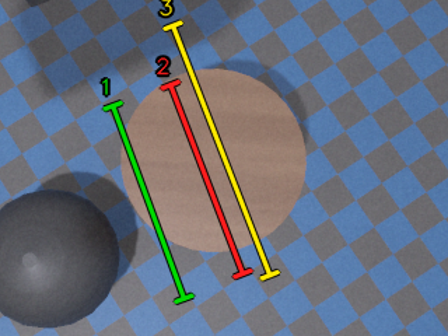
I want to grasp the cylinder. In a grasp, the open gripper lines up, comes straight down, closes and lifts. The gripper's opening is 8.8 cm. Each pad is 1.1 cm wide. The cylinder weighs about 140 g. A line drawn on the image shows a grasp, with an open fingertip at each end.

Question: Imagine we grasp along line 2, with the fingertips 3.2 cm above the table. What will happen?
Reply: It's held firmly, and lifts cleanly.
